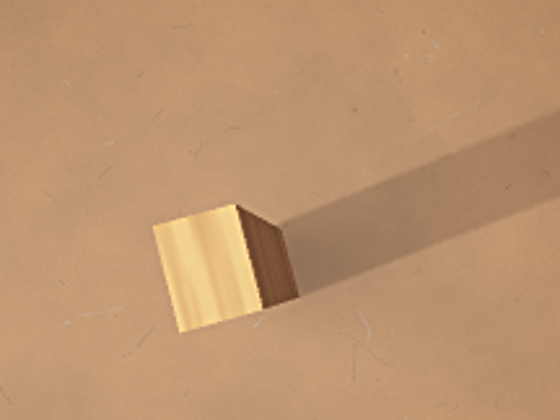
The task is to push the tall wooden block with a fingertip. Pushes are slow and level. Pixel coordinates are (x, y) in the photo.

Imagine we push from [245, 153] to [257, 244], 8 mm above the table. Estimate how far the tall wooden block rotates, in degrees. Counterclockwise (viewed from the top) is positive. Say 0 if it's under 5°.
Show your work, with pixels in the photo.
In the photo, it goes mostly down.
The center of mass is at [241, 269]. Projected to the push's height, it's at [261, 270].
The push's line passes through the center of mass.
Pushing down, through the center of mass, slides it with almost no turn.
Answer: 0
